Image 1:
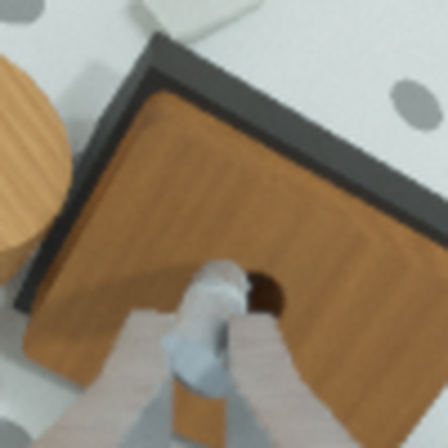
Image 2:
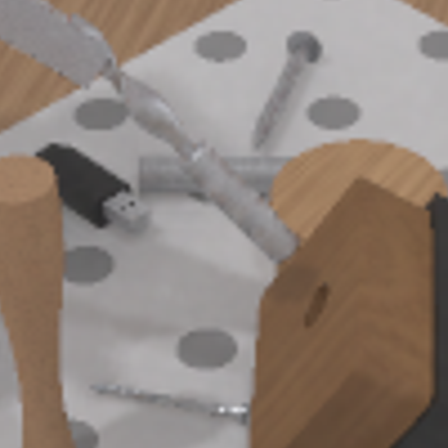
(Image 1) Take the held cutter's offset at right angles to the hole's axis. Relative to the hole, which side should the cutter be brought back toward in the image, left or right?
Right
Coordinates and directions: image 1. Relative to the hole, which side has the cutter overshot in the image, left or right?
Left
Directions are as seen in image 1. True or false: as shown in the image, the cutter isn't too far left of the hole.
False
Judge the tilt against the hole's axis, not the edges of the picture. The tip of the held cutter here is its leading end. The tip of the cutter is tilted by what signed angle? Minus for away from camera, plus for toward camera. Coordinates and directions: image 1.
-19°
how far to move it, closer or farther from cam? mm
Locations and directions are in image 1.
farther, 9.0 mm
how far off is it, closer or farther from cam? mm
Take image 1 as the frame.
closer, 9.0 mm
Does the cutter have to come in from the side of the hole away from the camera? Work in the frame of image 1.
No
